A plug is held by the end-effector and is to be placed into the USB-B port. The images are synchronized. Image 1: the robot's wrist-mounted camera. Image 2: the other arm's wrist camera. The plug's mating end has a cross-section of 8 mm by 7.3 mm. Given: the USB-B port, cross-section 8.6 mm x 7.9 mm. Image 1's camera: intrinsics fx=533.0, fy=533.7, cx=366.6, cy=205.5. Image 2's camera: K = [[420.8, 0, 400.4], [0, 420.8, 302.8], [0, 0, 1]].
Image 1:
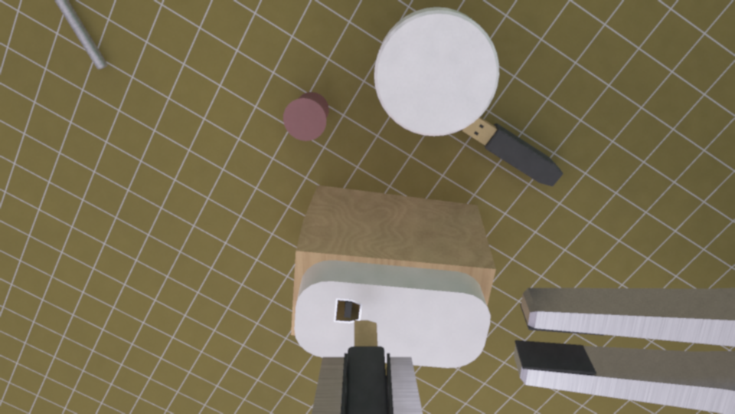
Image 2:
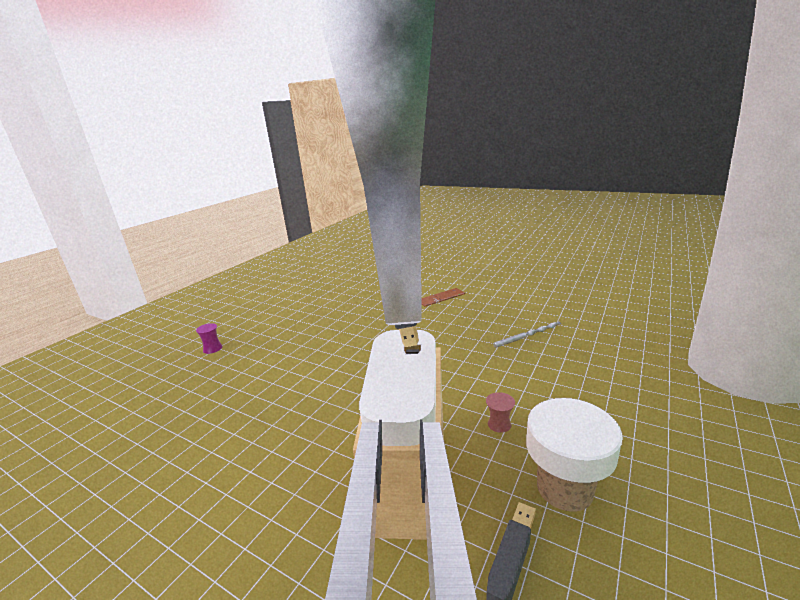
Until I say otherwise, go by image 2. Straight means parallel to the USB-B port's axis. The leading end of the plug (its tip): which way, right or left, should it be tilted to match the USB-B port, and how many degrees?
Left, 7°
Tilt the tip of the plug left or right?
Left
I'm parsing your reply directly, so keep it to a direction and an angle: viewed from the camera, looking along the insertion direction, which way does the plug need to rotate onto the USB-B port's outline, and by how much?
clockwise 6°
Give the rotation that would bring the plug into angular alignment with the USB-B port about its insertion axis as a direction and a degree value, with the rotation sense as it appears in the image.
clockwise 6 deg
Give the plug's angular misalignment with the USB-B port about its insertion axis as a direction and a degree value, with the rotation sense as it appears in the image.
anticlockwise 6 deg
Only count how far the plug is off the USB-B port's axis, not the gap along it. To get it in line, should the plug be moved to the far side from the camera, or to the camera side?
To the far side from the camera, 6.0 mm.
